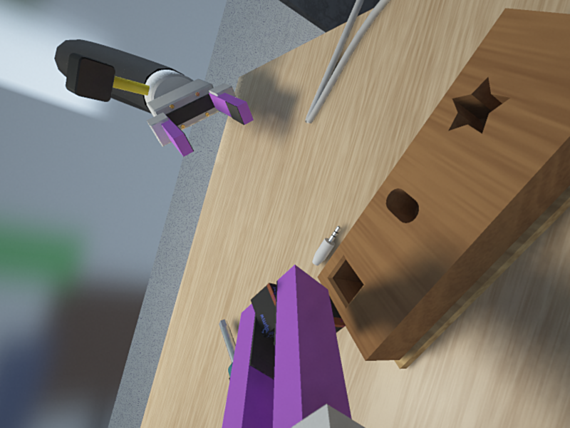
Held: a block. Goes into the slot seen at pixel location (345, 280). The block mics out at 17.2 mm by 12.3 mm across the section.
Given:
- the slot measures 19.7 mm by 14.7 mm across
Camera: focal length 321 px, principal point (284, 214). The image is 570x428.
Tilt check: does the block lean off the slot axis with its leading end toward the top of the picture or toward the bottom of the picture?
Down
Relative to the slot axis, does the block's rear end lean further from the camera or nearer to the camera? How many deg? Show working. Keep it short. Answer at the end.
Leading end at (328, 317)
30 mm back along its center line: (291, 312)
If it were straight, that would be at (279, 313)
The difference has a component of 10.0 px nearer to the camera
At about 1.28 px/mm, that's 10.0 / 1.28 = 7.8 mm
Its rear end leans asin(7.8 / 30) = 15° that way, so its leading end points further from the camera
=> Nearer, 15°
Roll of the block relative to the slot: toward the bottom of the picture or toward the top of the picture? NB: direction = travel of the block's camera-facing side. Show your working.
Across its leading end, its midline runs from (321, 302) to (336, 332)
Matched to the slot, that would run from (319, 303) to (338, 331)
So it's rolled about 7° toward the bottom of the picture
=> Down
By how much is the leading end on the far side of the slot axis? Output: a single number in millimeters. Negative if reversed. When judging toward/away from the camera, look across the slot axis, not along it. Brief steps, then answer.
Leading end at (328, 317), slot at (345, 280)
Gap along the axis ≈ 12.2 mm
Pushed straight in, it lands at (346, 318)
Its miss has a component of 3.6 px nearer to the camera
Scale that way ≈ 1.34 px/mm
Offset = 3.6 / 1.34 = 2.7 mm
=> -2.7
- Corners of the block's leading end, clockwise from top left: (313, 309), (329, 295), (346, 325), (327, 339)
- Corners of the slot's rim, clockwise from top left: (343, 258), (361, 284), (346, 304), (330, 277)
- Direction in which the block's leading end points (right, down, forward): [0.64, 0.30, 0.71]
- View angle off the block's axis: 33°
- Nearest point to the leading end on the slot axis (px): (328, 278)
